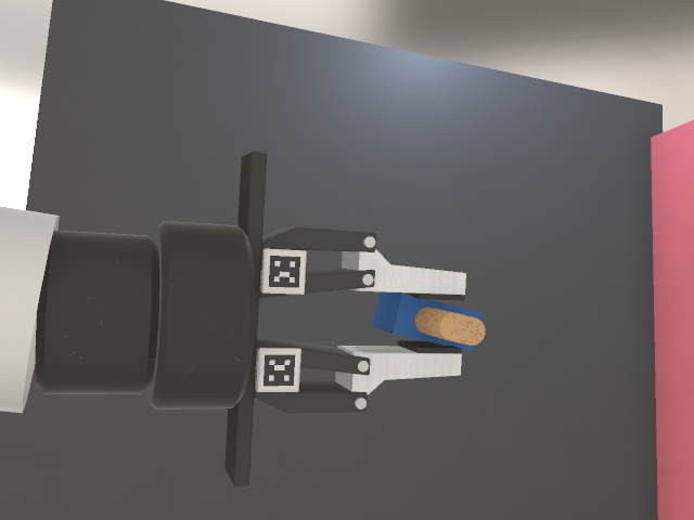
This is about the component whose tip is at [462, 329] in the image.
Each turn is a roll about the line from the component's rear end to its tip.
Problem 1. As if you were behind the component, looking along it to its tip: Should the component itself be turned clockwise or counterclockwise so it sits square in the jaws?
Clockwise
